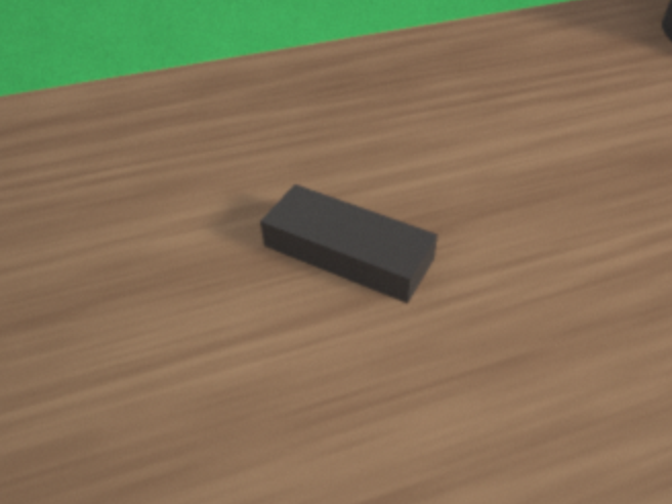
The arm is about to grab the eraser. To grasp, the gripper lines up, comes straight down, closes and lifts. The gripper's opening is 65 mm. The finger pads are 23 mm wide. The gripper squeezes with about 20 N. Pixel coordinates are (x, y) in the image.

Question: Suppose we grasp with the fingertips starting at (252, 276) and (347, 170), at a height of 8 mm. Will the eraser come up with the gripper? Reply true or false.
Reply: true
